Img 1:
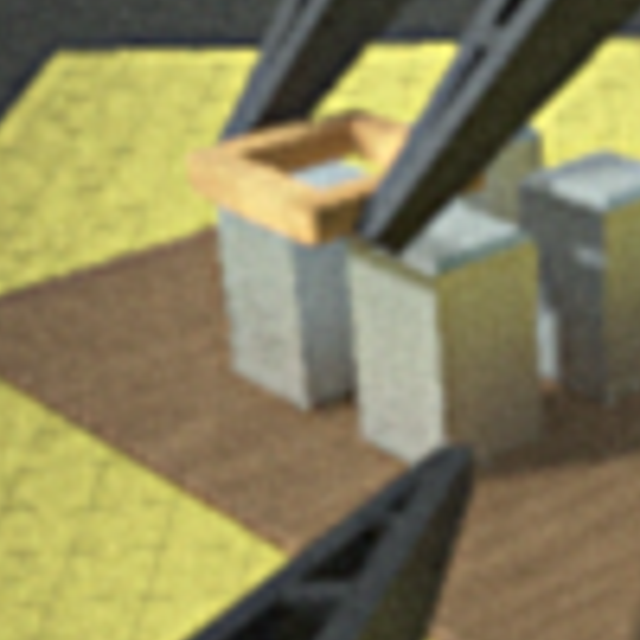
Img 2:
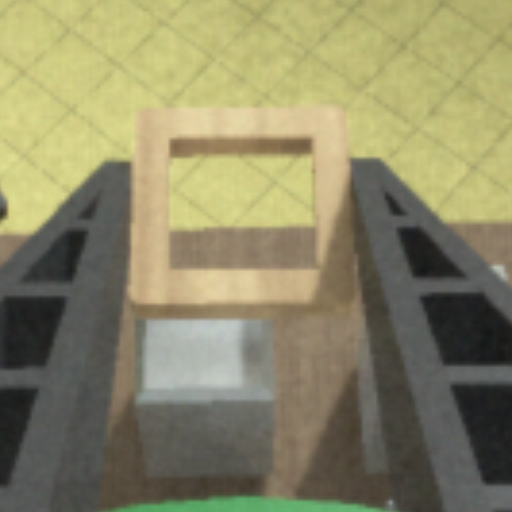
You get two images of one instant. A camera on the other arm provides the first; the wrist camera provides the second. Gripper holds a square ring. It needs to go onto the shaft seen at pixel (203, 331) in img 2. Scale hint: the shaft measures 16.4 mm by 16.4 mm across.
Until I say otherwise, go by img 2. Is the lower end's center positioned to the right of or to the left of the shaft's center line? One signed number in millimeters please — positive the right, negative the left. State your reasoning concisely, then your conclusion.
Lower end at (241, 219), shaft at (203, 331)
Gap along the axis ≈ 6.9 mm
Pushed straight on, it lands at (242, 245)
Its miss has a component of 41.5 px to the right
Scale that way ≈ 8.29 px/mm
Offset = 41.5 / 8.29 = 5.0 mm
So: 5.0
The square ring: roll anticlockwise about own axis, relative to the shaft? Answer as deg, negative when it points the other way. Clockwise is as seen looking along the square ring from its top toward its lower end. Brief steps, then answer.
Across its lower end, its midline runs from (135, 220) to (349, 218)
Matched to the shaft, that would run from (134, 222) to (349, 217)
So it's rolled about 1° clockwise
So: -1
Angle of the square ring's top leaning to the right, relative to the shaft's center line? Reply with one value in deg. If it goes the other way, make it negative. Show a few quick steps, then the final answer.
Lower end at (241, 219)
10 mm back along its center line: (241, 180)
If it were straight, that would be at (241, 180)
The difference has a component of 0.0 px to the right
At about 8.81 px/mm, that's 0.0 / 8.81 = 0.0 mm
Its top leans asin(0.0 / 10) = 0° that way
So: 0
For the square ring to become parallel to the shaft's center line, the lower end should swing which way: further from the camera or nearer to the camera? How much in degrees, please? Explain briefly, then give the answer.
If it were straight, the square ring would be seen about 27° from end-on
It's seen about 27° from end-on
Its top leans 27 - 27 = 0°
So: 0°
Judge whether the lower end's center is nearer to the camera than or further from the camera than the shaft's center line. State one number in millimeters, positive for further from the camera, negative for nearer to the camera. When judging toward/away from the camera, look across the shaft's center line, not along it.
11.0
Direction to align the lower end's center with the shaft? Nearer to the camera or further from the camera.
Nearer
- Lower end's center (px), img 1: (339, 191)
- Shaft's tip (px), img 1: (440, 230)
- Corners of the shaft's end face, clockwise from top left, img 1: (360, 231), (447, 201), (520, 229), (434, 261)
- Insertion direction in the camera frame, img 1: [-0.01, 0.91, 0.42]
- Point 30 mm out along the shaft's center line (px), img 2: (196, 216)
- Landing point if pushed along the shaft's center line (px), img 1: (344, 244)
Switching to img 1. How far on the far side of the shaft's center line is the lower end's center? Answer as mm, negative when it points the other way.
-2.9
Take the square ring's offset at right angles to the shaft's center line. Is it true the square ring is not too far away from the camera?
Yes
